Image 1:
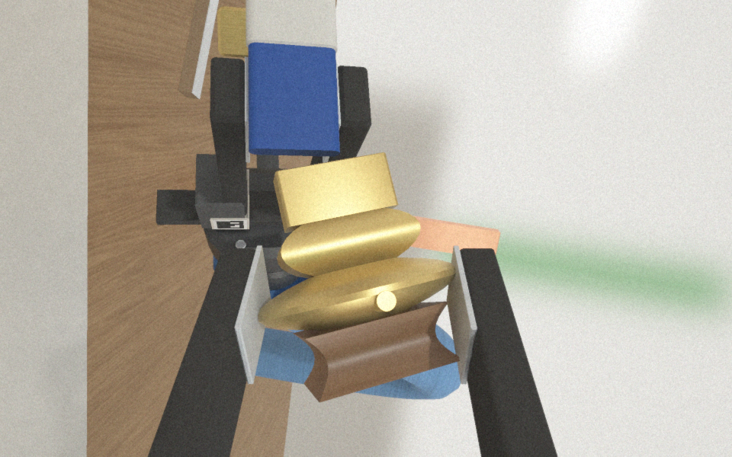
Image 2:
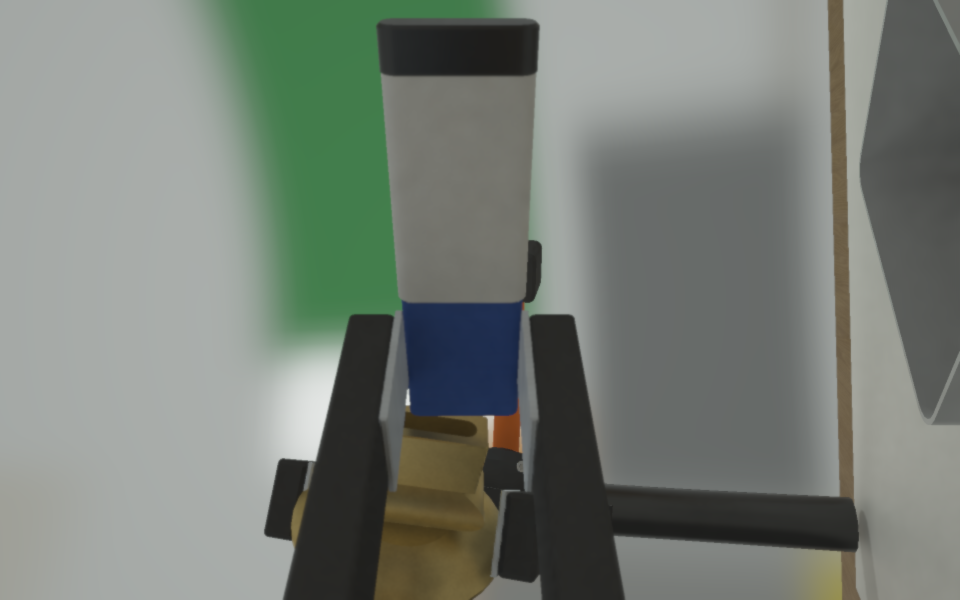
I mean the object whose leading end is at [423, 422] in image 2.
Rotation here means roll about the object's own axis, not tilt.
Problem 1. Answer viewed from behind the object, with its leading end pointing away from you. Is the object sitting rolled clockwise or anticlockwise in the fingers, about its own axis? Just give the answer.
clockwise
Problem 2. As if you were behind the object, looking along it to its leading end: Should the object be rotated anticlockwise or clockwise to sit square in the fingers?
anticlockwise
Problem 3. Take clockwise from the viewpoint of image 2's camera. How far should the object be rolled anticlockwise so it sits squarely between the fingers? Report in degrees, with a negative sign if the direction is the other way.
-14
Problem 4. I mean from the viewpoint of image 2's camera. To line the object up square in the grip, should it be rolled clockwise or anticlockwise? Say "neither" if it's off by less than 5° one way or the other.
clockwise
